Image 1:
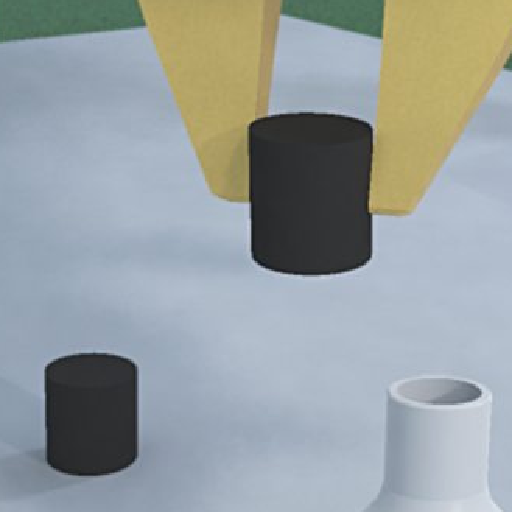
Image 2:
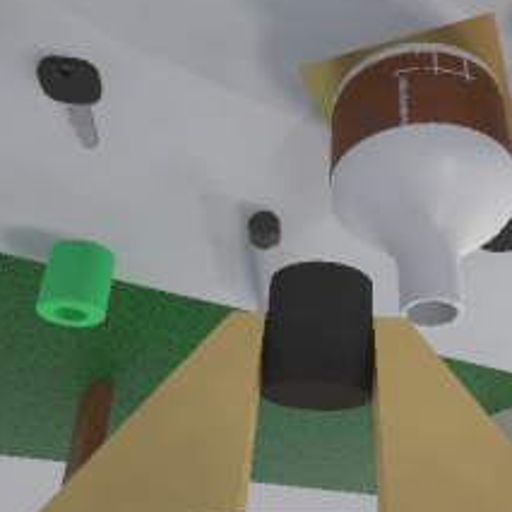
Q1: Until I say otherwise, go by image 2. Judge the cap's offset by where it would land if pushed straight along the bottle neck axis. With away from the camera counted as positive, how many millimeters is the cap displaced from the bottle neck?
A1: -36.1 mm

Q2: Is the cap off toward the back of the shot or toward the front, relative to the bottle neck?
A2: Toward the front

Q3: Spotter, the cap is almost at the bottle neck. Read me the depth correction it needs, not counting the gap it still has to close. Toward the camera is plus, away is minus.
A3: -36.1 mm

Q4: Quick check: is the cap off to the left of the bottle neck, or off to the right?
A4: It's off to the left.

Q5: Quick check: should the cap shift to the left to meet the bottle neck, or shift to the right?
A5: It should shift to the right.

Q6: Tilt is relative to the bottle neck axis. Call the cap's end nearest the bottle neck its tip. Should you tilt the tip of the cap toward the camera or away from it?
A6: away
